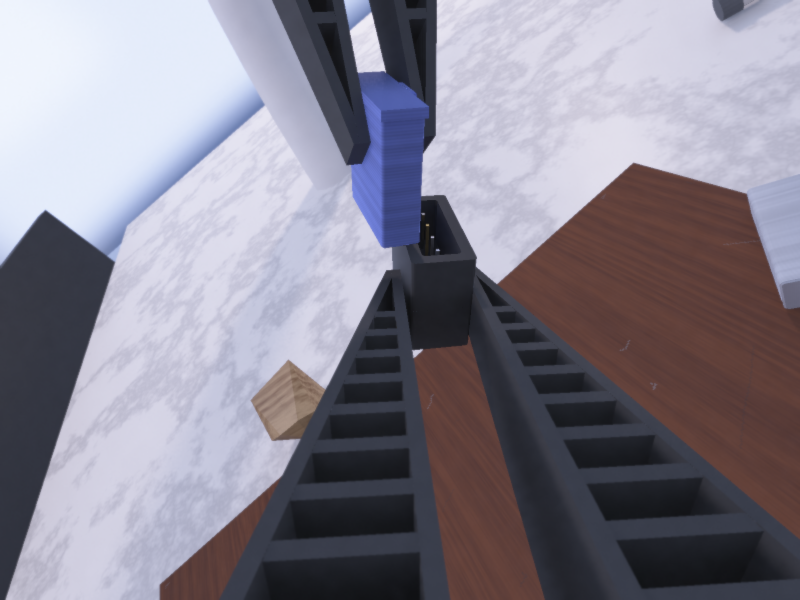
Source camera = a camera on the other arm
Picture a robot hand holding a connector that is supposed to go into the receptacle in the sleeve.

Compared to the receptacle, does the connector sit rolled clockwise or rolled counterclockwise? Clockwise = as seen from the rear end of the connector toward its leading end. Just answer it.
Counterclockwise

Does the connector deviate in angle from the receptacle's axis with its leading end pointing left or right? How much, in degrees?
1 degree left

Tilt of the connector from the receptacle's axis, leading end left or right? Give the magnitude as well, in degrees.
1 degree left

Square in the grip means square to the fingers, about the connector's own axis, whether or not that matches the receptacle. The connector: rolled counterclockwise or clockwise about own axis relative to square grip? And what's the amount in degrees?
0 degrees

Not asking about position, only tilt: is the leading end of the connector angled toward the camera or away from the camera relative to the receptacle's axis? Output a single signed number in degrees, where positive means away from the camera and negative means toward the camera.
0

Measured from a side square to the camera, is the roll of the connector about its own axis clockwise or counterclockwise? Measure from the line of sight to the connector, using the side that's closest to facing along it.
Counterclockwise

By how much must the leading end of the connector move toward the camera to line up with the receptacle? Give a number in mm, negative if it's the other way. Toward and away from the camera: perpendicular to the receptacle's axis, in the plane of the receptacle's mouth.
-0.9
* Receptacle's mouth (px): (430,225)
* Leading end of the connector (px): (383,218)
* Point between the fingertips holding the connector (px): (389,151)
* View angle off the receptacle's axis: 62 degrees
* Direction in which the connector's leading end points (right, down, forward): [-0.01, 0.81, 0.59]
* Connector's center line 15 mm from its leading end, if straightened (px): (382,155)
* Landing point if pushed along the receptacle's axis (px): (383,226)
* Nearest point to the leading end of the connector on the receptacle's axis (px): (430,216)
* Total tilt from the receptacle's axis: 1 degree
